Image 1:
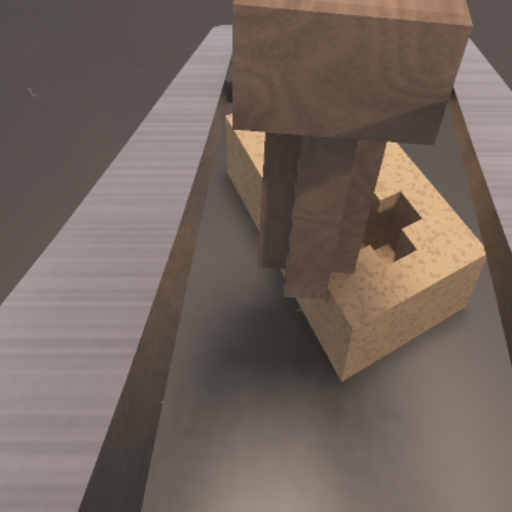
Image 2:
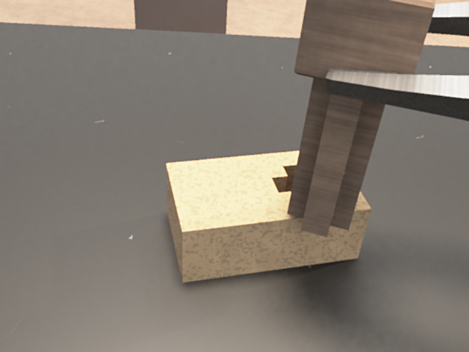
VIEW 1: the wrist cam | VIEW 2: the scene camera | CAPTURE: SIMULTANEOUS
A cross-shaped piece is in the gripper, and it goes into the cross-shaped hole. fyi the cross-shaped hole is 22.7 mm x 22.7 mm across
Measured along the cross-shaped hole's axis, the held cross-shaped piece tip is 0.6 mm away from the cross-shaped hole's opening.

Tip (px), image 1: (306, 251)
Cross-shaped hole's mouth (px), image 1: (375, 221)
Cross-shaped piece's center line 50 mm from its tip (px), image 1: (328, 106)
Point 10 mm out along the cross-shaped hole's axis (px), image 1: (380, 197)
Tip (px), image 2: (319, 214)
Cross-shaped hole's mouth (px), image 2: (302, 182)
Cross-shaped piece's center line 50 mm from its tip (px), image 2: (349, 90)
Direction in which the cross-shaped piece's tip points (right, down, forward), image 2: [-0.09, 0.79, 0.61]
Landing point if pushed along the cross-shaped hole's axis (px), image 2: (319, 215)
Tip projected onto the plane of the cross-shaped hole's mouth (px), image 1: (306, 253)
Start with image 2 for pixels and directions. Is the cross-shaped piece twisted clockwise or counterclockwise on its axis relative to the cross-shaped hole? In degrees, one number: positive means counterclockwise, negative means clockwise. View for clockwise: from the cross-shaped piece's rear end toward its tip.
-31
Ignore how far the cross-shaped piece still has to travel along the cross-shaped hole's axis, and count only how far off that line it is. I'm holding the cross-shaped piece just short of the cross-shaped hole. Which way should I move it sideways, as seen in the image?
Left.
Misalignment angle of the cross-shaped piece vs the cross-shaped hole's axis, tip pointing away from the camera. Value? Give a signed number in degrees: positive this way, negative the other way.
-1
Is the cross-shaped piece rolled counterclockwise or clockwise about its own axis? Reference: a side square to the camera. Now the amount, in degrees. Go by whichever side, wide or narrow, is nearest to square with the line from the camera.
Clockwise, 2 deg
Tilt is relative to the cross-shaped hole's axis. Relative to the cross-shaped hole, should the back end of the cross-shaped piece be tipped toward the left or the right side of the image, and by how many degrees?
Toward the left side, 2 degrees
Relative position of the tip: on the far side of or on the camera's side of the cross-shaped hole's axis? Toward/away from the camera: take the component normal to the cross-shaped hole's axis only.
Camera's side
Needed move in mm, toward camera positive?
-17.8 mm
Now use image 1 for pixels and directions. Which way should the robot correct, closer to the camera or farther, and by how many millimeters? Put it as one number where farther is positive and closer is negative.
+12.1 mm
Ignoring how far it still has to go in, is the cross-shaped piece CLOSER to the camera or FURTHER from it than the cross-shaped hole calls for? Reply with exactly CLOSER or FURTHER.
CLOSER
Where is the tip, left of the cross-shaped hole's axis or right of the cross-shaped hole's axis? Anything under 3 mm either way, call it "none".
Left
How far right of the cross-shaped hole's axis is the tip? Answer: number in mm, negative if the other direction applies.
-15.4
